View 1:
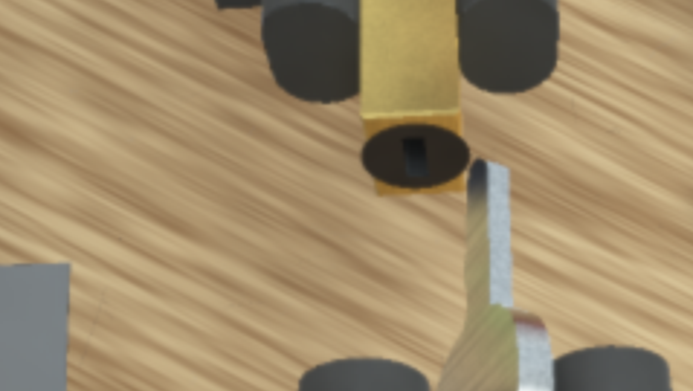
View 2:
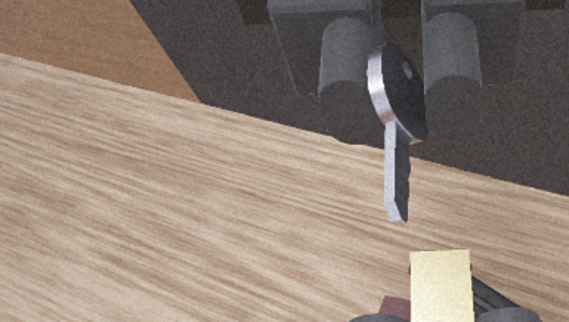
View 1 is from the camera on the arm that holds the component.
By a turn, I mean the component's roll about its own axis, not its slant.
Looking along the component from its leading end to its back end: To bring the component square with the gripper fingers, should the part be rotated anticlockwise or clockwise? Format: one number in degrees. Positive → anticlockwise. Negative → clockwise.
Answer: -27
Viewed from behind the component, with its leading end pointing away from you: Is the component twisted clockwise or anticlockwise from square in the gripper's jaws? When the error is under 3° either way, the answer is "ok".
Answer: Clockwise
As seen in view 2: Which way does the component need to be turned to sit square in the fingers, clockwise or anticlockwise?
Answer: Clockwise
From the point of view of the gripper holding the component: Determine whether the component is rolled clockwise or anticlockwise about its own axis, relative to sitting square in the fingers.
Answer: Clockwise
